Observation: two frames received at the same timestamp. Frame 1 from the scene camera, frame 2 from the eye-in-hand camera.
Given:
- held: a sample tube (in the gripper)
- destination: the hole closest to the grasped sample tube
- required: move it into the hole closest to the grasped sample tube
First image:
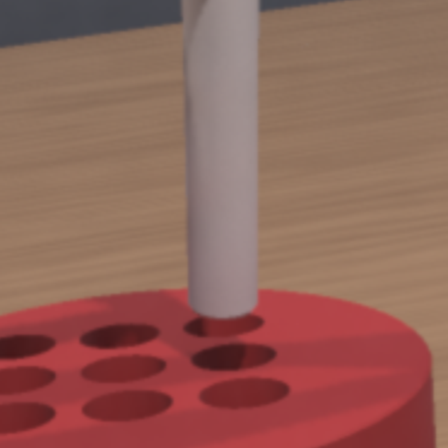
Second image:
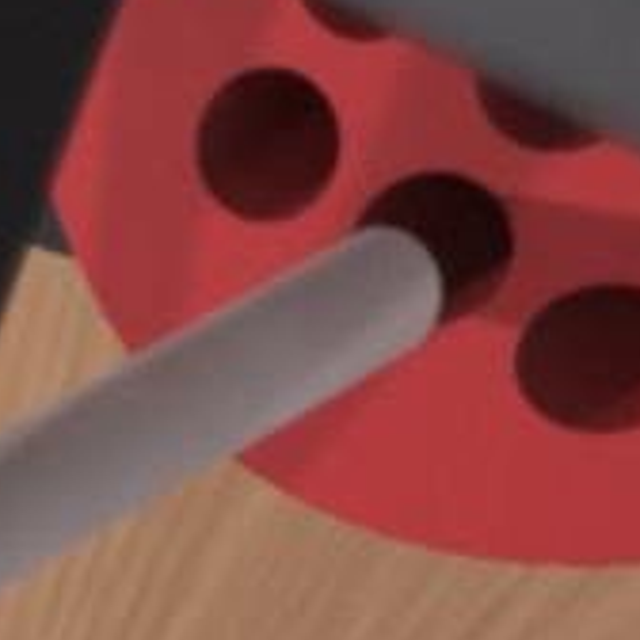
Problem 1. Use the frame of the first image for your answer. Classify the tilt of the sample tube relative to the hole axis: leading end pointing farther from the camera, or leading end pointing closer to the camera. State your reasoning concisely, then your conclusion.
If it were straight, the sample tube would be seen about 73° from end-on
It's seen about 60° from end-on
Its tail end leans 73 - 60 = 13° closer to the camera, so its leading end points farther from the camera
Final answer: farther

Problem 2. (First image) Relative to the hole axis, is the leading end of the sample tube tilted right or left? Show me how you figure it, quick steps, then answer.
Leading end at [222, 304]
50 mm back along its center line: [220, 64]
If it were straight, that would be at [200, 49]
The difference has a component of 18.7 px right
At about 5.43 px/mm, that's 18.7 / 5.43 = 3.4 mm
Its tail end leans asin(3.4 / 50) = 4° that way, so its leading end points left
Final answer: left
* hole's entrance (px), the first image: [233, 356]
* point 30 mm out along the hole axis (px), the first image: [220, 209]
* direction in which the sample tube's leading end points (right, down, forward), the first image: [0.03, 0.86, 0.51]
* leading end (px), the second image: [386, 290]
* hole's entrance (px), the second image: [428, 251]
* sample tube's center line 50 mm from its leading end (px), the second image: [32, 492]
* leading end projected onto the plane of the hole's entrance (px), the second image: [433, 241]
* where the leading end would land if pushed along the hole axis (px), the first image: [227, 357]
